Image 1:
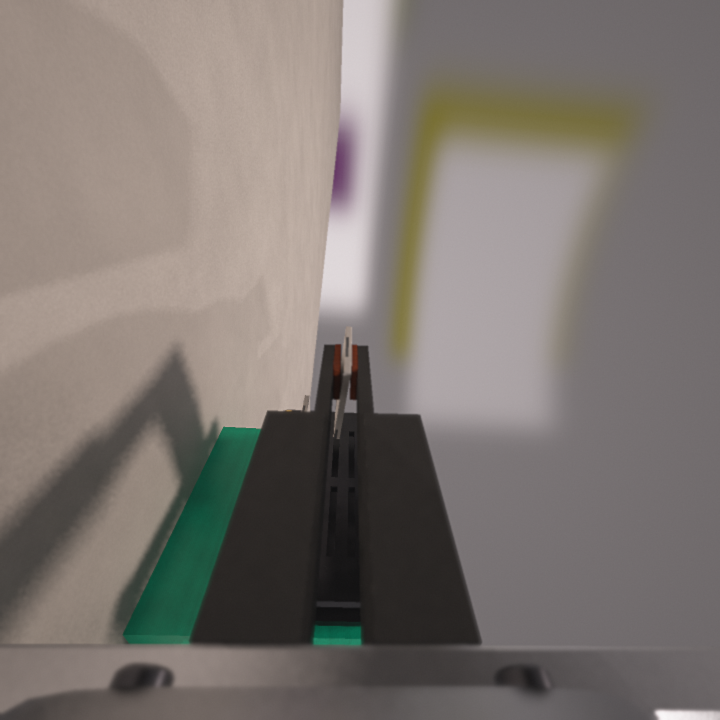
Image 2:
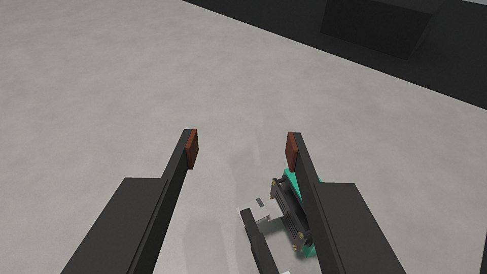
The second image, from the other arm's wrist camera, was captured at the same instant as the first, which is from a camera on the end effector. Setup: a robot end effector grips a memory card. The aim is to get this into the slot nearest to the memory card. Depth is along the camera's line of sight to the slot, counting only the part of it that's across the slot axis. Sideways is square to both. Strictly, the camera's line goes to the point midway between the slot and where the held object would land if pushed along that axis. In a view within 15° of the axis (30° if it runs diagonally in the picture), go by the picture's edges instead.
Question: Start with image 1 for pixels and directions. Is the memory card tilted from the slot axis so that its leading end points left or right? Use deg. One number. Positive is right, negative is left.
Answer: -4
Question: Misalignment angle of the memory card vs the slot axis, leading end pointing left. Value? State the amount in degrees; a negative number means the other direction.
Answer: 4
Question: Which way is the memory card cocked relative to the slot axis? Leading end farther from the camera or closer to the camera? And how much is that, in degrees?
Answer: farther, 8°
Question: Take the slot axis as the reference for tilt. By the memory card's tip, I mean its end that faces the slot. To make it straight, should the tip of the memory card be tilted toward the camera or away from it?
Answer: The tip should be tilted 8° toward the camera.
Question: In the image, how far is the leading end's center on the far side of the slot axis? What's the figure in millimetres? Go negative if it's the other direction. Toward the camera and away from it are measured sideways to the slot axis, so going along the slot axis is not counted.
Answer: 1.7
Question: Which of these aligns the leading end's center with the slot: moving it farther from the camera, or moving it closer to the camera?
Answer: closer
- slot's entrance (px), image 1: (335, 452)
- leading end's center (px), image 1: (337, 413)
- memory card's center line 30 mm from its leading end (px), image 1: (347, 352)
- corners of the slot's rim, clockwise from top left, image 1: (334, 430), (339, 430), (337, 477), (331, 477)
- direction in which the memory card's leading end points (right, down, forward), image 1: [-0.14, 0.77, 0.63]
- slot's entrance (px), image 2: (280, 201)
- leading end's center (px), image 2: (264, 206)
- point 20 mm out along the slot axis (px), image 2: (264, 207)
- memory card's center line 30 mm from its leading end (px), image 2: (241, 217)
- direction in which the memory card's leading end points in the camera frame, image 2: [0.88, -0.30, 0.37]
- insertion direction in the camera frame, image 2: [0.94, -0.26, 0.24]
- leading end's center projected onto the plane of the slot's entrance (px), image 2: (279, 200)
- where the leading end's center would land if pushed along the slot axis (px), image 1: (335, 448)
